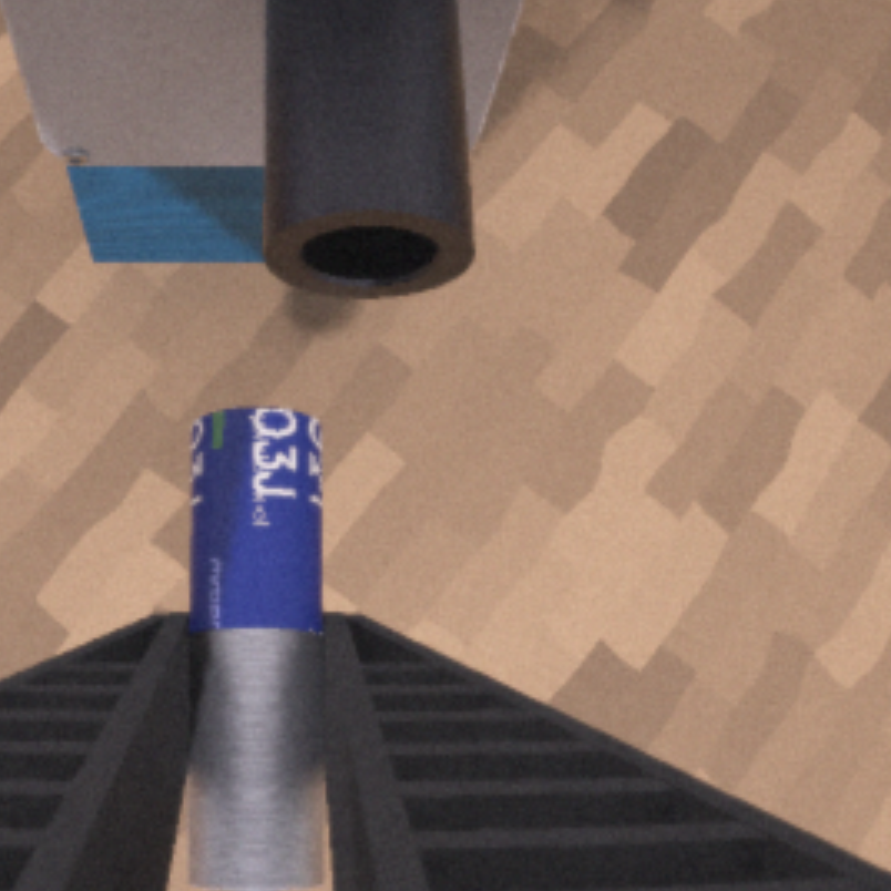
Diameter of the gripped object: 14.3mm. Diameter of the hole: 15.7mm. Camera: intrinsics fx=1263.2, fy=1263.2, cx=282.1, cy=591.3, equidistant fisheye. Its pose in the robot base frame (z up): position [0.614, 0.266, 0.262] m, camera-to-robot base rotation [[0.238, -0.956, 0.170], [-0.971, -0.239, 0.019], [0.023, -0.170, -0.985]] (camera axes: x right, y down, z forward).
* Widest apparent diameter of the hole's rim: 136 px
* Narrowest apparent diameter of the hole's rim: 56 px
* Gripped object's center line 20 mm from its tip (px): (256, 604)
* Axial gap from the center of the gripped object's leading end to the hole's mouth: 20 mm
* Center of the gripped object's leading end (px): (256, 424)
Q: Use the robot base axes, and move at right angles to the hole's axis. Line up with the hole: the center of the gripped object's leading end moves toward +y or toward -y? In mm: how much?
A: 12 mm -y
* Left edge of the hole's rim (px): (301, 257)
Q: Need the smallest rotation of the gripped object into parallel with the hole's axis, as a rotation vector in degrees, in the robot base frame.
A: [0, 0, 0]
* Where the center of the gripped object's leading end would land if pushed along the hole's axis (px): (257, 256)
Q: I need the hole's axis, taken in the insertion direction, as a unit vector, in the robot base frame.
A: [0.97, 0.24, 0.00]
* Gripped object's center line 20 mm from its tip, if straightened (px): (255, 604)
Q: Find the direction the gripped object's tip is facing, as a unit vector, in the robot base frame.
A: [0.97, 0.24, 0.00]
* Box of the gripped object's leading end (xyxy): [192, 404, 321, 442]
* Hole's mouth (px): (369, 257)
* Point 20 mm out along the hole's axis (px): (372, 421)
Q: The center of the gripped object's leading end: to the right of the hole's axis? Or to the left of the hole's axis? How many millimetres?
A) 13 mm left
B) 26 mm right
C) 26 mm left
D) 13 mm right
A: A
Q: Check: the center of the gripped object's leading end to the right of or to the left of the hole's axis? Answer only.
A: Left
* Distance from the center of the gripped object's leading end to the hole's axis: 13 mm
